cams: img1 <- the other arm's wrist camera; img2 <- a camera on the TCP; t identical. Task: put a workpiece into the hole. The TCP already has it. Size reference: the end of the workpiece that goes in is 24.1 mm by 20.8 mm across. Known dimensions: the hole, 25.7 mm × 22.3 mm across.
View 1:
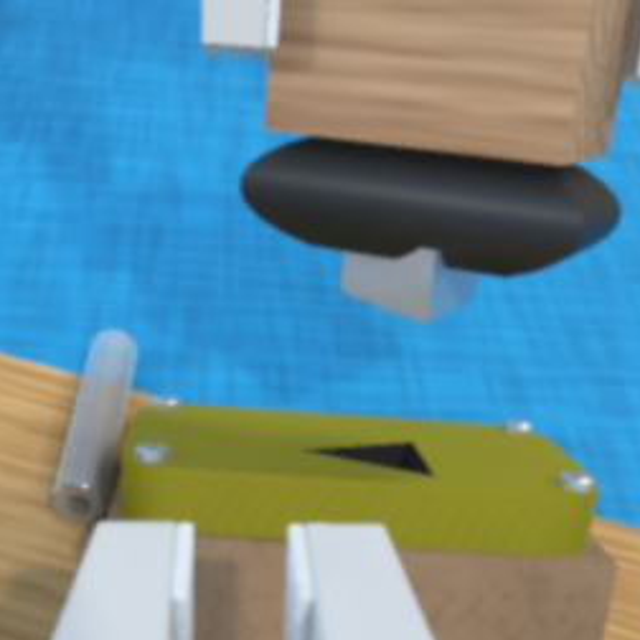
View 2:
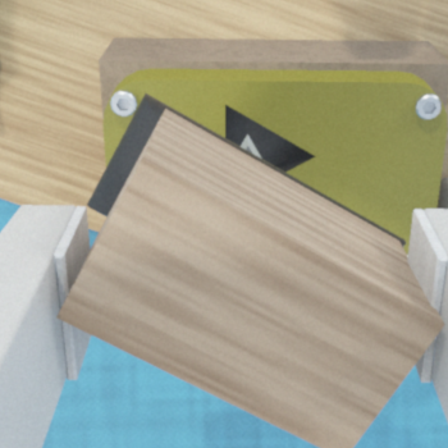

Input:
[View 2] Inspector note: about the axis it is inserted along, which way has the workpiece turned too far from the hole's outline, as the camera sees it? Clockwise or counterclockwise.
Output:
clockwise
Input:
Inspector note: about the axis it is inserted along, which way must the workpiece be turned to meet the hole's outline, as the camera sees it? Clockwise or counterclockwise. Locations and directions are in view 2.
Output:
counterclockwise
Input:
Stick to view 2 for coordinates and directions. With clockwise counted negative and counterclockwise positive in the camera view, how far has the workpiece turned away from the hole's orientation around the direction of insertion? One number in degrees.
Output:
-29°
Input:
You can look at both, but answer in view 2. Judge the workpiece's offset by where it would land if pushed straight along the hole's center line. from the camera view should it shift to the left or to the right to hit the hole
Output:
to the right
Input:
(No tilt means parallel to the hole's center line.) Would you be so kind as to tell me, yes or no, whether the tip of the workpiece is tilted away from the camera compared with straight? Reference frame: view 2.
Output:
Yes
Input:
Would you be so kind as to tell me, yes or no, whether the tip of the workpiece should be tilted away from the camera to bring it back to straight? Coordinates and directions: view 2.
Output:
No
